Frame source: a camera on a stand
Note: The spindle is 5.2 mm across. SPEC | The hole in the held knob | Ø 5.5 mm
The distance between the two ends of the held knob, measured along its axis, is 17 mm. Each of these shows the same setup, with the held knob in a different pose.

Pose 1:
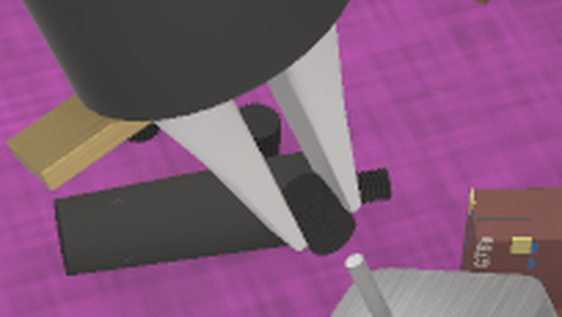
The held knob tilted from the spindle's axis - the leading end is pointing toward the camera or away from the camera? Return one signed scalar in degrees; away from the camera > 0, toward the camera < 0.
2
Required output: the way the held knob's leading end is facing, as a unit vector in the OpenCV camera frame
[0.53, 0.61, 0.59]

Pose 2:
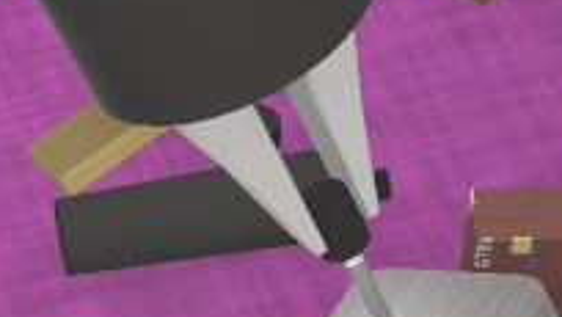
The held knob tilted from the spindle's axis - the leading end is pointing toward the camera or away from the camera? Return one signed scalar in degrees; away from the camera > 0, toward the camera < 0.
0
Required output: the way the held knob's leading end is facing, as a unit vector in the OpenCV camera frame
[0.39, 0.72, 0.58]

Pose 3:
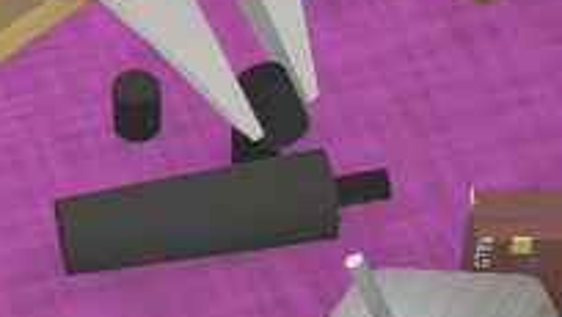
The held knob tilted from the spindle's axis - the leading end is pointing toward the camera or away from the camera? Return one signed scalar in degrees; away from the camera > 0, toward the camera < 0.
2
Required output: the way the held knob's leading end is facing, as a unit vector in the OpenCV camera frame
[0.36, 0.71, 0.60]

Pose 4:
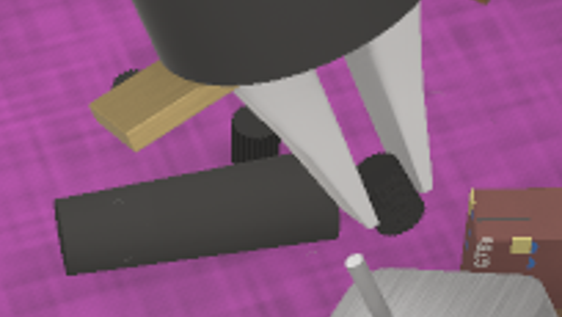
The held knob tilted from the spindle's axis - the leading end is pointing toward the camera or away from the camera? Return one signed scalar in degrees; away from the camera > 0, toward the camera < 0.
1
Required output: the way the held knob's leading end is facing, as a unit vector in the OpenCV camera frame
[0.45, 0.67, 0.59]

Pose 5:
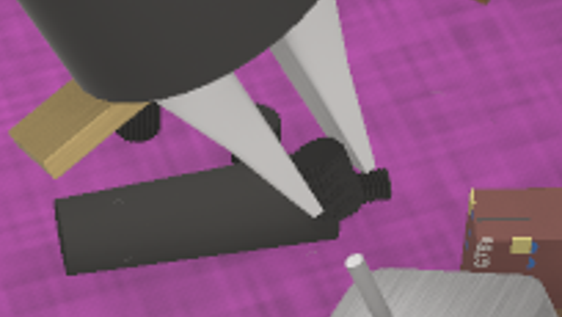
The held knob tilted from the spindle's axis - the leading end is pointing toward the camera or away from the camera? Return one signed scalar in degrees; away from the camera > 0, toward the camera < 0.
-2
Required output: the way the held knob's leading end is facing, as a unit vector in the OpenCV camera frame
[0.34, 0.76, 0.55]

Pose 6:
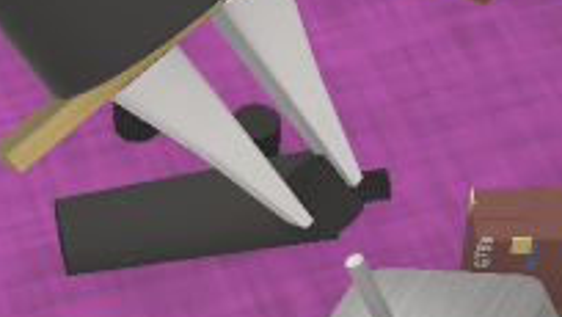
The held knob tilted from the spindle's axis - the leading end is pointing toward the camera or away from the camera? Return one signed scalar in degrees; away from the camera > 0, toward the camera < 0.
-17
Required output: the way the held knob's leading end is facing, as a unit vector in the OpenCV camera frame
[0.59, 0.74, 0.31]

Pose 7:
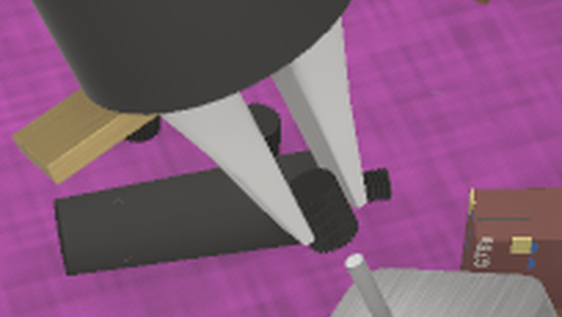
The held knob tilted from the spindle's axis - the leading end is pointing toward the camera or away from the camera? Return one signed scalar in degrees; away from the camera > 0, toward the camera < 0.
2
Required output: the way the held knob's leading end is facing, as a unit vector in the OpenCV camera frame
[0.37, 0.70, 0.60]

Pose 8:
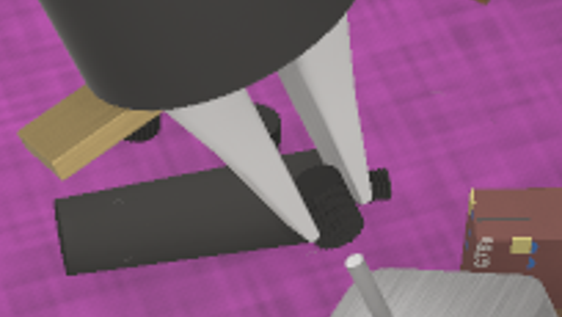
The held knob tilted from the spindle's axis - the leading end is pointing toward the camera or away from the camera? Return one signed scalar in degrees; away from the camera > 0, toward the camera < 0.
0
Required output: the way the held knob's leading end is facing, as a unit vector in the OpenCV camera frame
[0.39, 0.72, 0.58]
